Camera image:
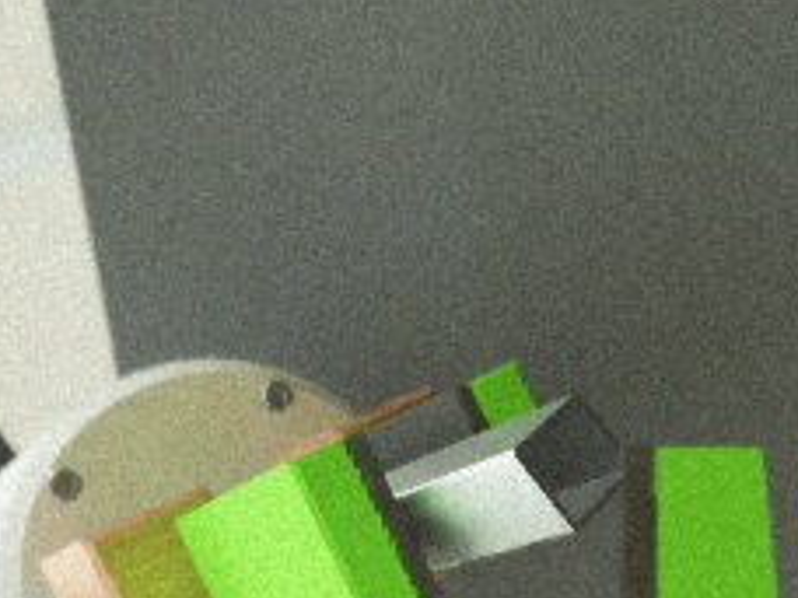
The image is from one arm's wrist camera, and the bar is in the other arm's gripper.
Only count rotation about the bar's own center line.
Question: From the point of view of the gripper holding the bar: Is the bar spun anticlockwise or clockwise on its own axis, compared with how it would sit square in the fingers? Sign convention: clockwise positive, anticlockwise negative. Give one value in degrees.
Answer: 15
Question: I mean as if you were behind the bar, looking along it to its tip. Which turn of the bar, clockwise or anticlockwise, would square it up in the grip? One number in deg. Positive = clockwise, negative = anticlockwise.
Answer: -15
